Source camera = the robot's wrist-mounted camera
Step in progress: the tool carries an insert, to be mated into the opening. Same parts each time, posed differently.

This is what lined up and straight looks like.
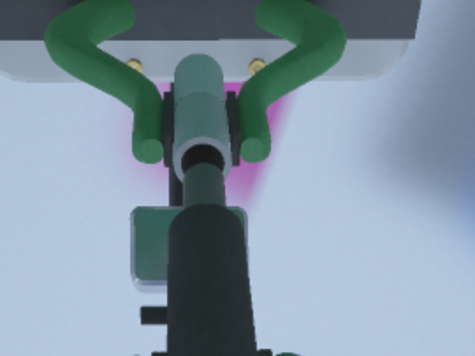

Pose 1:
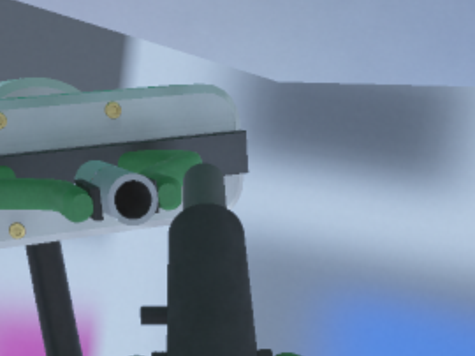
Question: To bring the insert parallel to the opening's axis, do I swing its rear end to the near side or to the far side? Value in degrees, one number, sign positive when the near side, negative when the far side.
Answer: -7.2
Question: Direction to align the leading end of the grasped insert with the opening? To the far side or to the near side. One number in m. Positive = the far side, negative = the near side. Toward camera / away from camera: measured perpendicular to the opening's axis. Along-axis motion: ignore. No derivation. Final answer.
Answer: -0.0034
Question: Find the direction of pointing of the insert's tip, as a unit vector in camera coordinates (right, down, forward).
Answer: [-0.05, -0.71, 0.70]

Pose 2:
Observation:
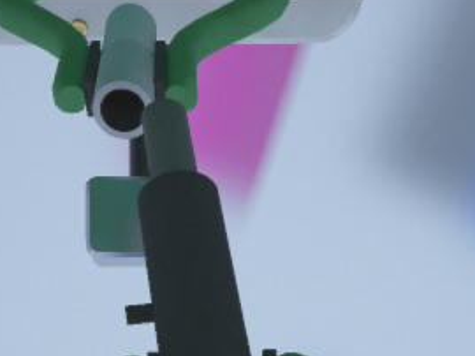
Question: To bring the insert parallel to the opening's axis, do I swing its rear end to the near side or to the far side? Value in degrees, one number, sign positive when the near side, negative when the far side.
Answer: +17.3
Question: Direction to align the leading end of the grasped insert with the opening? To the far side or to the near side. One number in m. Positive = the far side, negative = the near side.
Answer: +0.0060
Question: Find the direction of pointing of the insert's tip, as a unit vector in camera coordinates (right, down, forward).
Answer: [-0.16, -0.89, 0.43]

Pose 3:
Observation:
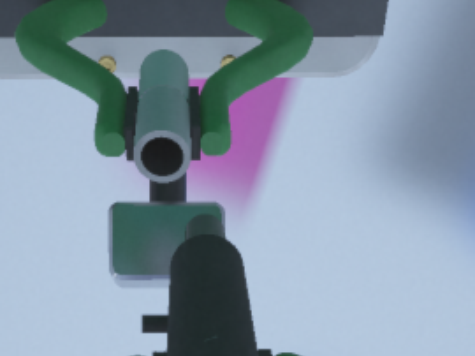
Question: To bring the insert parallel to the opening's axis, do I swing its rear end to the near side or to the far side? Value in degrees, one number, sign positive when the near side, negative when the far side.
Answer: -13.3
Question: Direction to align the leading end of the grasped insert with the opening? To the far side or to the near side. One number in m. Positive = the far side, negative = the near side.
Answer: -0.0096
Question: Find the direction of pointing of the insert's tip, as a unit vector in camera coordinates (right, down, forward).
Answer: [-0.05, -0.53, 0.85]

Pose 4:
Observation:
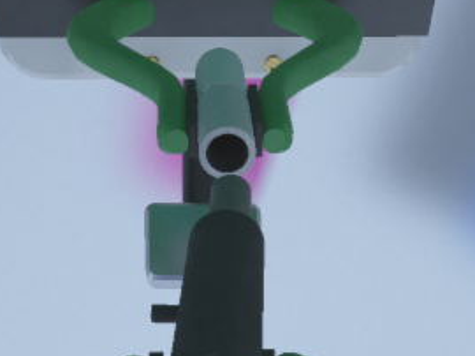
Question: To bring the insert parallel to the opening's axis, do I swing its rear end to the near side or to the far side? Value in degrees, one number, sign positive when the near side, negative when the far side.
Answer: -3.1
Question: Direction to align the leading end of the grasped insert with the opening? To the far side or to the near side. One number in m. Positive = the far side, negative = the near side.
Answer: -0.0022
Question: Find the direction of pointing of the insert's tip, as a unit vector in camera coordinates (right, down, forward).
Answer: [0.05, -0.67, 0.74]
